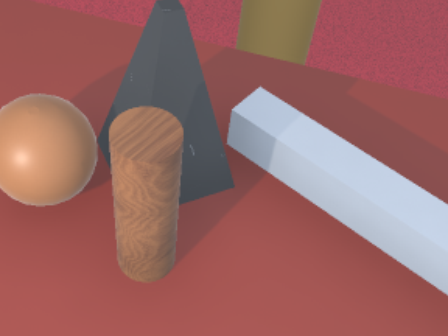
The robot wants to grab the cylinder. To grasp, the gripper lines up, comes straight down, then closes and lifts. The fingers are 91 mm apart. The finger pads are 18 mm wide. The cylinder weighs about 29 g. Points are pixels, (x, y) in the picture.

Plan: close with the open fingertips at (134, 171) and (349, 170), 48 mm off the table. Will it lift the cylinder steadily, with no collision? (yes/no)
no
